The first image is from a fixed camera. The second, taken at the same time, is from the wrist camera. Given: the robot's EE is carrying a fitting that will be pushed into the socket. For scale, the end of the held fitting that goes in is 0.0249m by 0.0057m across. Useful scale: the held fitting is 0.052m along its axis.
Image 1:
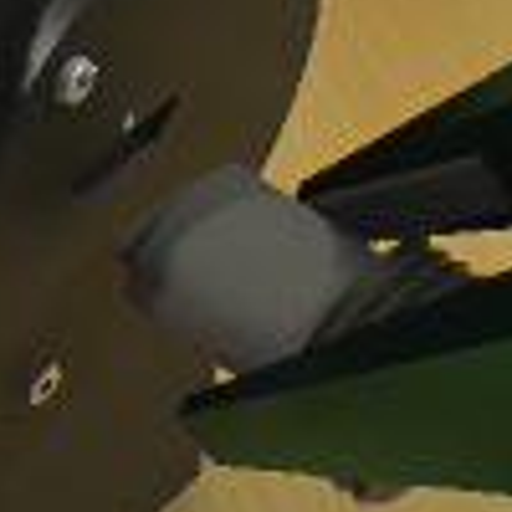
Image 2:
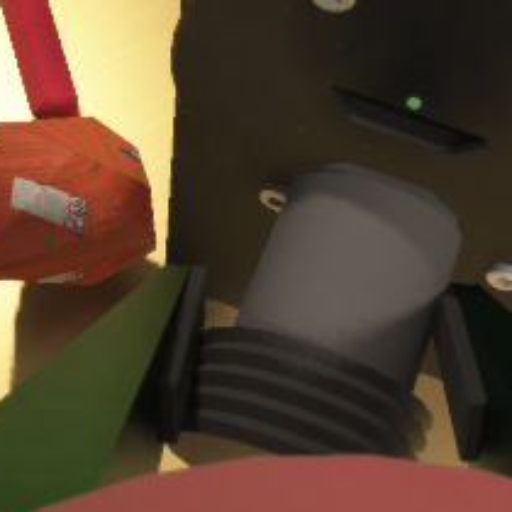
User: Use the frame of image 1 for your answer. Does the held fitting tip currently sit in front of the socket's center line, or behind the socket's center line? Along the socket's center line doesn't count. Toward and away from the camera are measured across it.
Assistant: behind

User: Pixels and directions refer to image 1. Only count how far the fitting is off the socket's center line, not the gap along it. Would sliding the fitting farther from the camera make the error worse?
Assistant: Yes

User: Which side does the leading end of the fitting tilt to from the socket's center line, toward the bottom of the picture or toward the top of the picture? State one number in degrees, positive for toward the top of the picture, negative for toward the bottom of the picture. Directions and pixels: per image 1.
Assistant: +3

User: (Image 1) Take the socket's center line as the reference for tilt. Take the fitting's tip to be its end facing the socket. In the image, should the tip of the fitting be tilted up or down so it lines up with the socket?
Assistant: down

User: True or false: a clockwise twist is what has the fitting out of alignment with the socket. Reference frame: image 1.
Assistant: False

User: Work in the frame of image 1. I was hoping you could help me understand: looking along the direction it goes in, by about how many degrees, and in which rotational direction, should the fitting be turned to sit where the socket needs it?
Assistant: 5° clockwise

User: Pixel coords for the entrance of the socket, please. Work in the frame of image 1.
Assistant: (123, 155)

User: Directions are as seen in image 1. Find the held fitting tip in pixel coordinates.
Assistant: (150, 212)

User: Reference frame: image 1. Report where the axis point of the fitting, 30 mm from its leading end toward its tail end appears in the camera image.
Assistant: (317, 321)

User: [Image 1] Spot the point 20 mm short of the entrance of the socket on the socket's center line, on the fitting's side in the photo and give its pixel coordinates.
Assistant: (236, 220)

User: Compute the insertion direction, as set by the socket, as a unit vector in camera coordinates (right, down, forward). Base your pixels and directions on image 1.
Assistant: [-0.73, -0.46, 0.51]

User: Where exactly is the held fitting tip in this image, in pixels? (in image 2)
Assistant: (387, 180)

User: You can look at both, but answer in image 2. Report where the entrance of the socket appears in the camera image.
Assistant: (403, 125)

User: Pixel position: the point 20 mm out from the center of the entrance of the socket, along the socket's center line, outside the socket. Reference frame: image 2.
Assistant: (369, 232)

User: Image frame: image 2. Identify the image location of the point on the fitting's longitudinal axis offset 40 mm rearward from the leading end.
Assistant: (304, 407)

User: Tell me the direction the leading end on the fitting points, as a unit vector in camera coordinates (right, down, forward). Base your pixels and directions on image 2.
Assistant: [0.33, -0.85, 0.42]

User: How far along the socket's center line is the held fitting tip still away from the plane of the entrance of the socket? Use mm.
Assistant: 5.4 mm

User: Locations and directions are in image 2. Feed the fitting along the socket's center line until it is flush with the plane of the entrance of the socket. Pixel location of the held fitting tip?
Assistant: (396, 153)

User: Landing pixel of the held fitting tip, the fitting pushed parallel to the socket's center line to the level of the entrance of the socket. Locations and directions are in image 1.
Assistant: (120, 195)
